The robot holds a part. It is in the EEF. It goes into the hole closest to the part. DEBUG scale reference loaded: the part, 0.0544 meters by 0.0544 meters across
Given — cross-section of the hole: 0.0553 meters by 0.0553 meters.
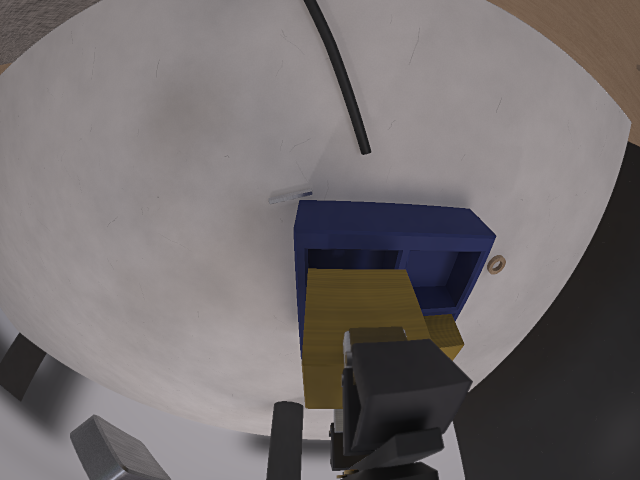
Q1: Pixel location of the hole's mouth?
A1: [350, 286]

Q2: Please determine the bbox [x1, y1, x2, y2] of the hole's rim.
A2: [307, 250, 399, 312]

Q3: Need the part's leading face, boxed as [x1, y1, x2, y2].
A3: [309, 268, 404, 327]

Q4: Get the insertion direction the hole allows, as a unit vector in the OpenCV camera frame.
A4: [0.01, -0.54, 0.84]

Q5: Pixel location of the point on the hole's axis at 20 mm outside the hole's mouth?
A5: [353, 308]

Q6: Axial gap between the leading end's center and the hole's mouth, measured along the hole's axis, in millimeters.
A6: 14.8 mm

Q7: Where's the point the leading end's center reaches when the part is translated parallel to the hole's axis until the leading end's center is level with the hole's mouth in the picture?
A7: [351, 286]

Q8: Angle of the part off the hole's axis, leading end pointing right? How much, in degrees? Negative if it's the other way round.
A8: 0.0

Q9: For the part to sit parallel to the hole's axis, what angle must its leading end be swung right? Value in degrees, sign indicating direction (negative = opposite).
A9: 0.0

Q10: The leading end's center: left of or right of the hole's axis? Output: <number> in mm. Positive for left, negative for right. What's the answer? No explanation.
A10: -0.4

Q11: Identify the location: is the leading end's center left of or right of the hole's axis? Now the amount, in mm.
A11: Right, 0.4 mm

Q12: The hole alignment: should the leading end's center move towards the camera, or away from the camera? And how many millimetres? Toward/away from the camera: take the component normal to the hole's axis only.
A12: Towards, 0.1 mm

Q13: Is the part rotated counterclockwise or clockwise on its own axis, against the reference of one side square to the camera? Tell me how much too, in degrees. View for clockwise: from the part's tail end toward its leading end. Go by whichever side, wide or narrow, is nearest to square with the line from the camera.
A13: Clockwise, 10.8°
